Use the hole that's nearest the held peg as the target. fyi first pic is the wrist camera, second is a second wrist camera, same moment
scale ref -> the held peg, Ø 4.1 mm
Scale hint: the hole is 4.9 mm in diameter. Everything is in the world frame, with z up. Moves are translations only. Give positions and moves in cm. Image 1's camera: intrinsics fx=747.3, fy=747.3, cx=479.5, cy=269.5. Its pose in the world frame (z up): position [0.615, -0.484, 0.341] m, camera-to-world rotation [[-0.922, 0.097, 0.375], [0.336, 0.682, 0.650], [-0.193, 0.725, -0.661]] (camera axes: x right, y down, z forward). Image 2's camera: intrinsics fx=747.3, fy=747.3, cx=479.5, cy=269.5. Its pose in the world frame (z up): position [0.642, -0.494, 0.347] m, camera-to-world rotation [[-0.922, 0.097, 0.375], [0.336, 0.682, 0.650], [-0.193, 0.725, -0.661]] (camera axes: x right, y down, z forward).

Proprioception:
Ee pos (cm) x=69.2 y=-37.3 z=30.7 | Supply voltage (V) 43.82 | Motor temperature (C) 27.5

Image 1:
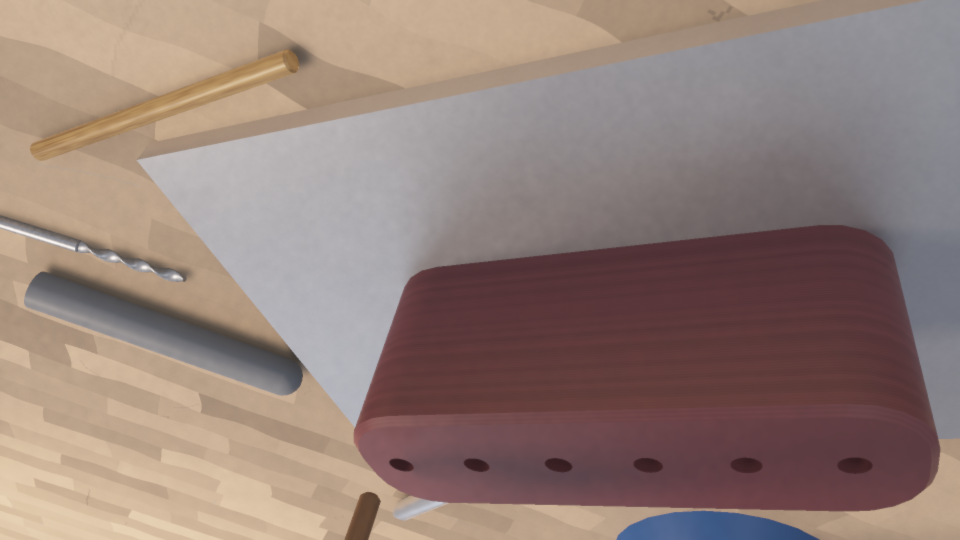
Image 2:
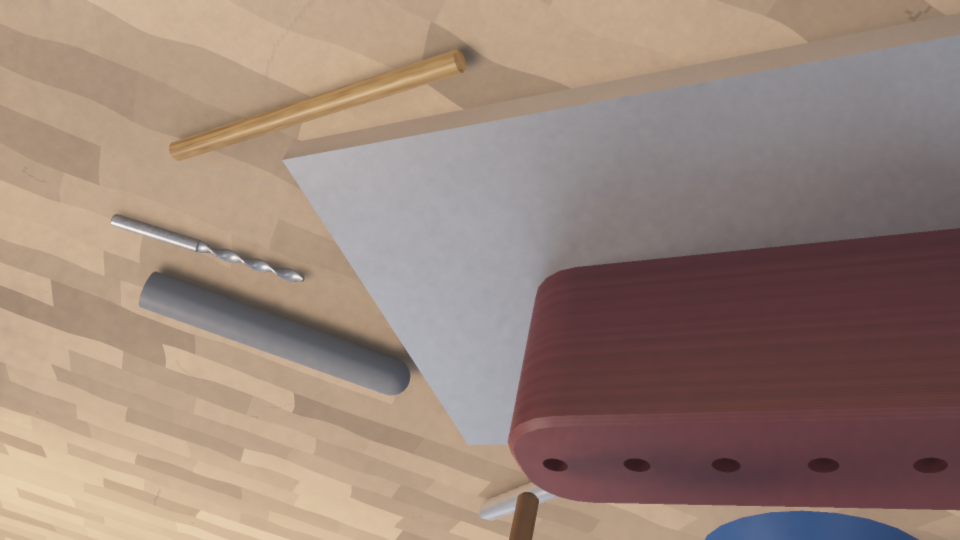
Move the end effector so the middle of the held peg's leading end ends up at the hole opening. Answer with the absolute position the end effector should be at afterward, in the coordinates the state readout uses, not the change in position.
x=68.8 y=-37.2 z=30.0
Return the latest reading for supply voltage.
43.82 V
